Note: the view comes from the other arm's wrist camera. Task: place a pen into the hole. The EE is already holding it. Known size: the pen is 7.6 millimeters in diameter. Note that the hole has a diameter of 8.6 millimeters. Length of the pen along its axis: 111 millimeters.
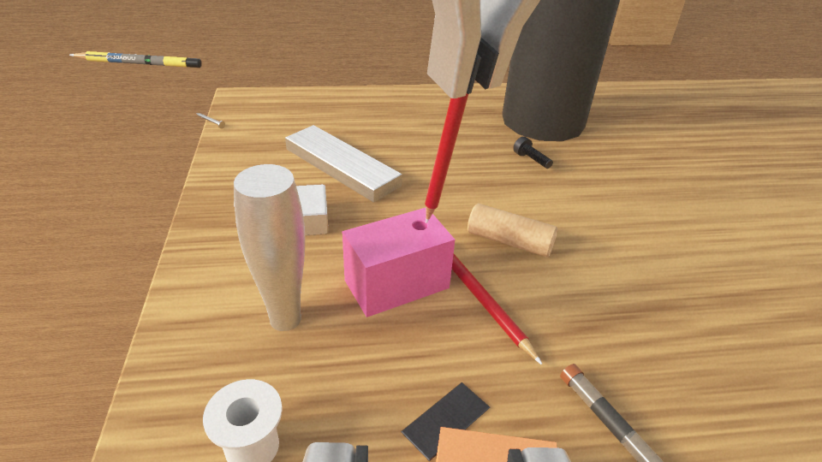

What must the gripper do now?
Swing the pen's back end 7° left and 9° farther from the camera, pivoting on its leading end. Move the pen 3.7 mm left and 0.6 mm farther from the camera. Then push it straight in.
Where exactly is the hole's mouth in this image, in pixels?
(420, 225)
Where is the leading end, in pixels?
(426, 222)
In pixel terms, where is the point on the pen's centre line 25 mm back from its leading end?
(434, 192)
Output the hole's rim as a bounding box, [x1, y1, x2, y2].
[412, 220, 427, 229]
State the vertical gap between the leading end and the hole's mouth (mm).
2.6
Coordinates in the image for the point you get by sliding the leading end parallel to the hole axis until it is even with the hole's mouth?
(426, 226)
